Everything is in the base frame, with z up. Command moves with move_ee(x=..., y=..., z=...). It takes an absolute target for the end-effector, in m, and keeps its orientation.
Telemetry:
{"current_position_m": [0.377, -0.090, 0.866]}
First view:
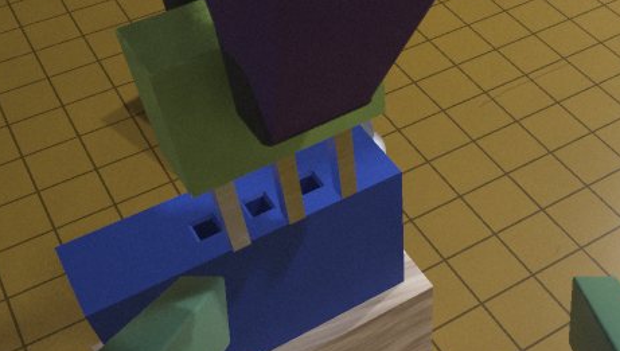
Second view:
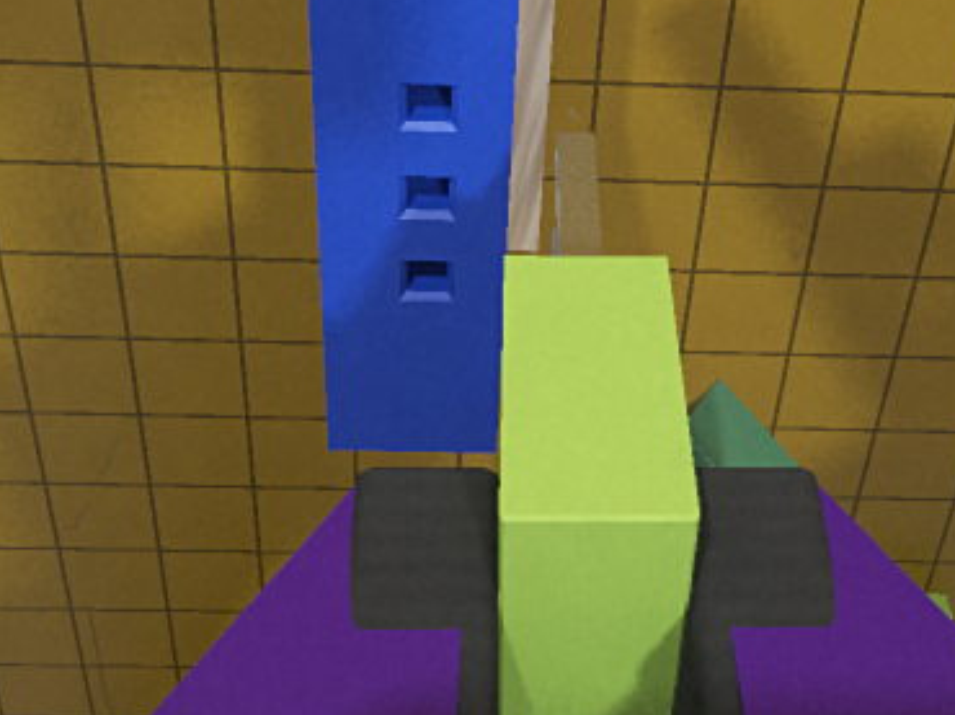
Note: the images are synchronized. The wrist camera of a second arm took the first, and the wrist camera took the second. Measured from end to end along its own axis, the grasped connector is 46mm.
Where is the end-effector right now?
[0.377, -0.090, 0.866]

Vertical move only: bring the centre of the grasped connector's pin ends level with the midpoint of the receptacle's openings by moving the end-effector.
move_ee(x=0.377, y=-0.090, z=0.857)
